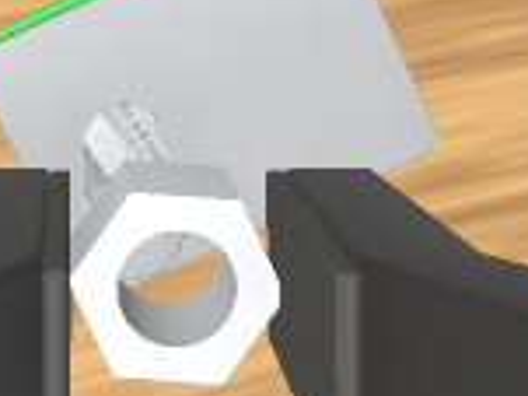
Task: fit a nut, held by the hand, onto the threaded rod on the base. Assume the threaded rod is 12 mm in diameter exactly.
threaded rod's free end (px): (135, 231)
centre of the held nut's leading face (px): (166, 247)
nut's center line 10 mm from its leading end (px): (176, 288)
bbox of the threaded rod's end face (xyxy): [85, 183, 184, 279]
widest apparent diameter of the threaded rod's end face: 98 px
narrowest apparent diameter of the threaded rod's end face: 95 px
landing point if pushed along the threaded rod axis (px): (161, 219)
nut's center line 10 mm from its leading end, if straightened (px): (174, 288)
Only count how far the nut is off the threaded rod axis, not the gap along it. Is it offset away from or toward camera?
Toward
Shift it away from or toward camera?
Away
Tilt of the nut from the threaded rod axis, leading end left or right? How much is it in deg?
1.6 deg left
